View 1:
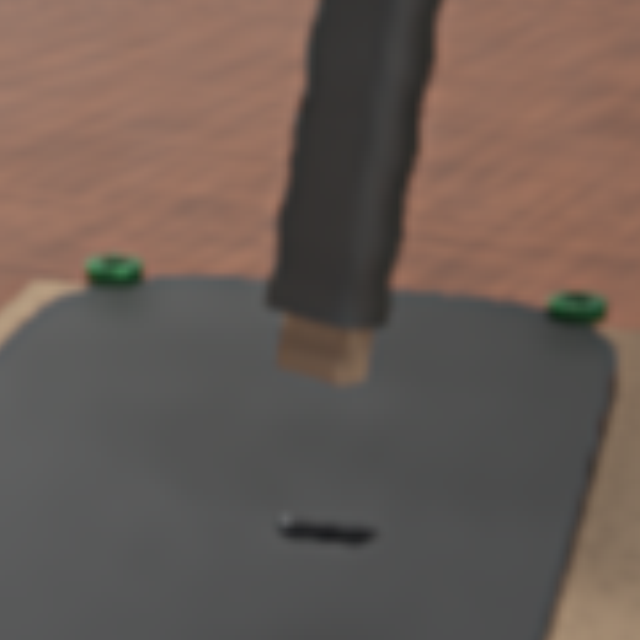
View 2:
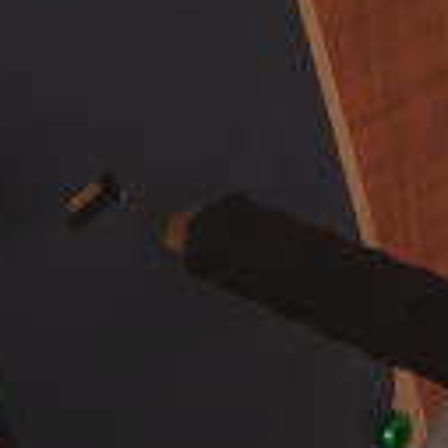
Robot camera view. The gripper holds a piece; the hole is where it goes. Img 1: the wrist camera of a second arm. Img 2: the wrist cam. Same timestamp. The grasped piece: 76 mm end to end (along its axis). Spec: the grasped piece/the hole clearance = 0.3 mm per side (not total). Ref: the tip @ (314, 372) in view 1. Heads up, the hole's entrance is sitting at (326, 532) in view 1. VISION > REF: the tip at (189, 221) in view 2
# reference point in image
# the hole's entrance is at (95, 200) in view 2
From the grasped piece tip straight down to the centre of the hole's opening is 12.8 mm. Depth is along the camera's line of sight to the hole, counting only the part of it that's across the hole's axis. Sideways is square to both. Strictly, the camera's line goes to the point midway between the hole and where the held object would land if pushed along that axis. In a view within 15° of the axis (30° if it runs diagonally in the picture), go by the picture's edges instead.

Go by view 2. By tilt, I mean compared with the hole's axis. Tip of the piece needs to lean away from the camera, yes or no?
No
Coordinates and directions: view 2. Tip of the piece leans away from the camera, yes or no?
Yes
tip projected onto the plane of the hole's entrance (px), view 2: (110, 207)
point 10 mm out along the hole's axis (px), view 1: (329, 416)
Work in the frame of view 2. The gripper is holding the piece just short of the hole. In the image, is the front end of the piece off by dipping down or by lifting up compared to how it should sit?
up
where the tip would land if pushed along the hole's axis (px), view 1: (310, 520)
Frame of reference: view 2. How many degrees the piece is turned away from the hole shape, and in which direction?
16° clockwise
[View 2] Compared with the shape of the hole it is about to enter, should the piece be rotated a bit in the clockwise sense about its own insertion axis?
No
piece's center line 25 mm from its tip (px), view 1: (367, 68)
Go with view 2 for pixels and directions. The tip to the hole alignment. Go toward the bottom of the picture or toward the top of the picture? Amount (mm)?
up, 0.5 mm
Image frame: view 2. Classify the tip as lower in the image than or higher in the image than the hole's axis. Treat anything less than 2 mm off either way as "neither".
neither
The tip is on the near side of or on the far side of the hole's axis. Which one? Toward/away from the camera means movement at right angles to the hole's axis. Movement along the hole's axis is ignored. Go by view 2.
far side
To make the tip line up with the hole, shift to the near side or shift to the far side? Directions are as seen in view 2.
near side
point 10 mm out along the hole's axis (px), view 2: (156, 211)
